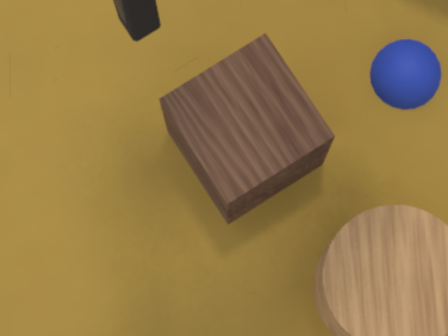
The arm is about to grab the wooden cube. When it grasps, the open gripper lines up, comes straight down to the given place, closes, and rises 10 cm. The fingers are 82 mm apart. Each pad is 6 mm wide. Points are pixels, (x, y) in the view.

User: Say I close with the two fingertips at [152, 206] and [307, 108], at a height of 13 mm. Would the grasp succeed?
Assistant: Yes
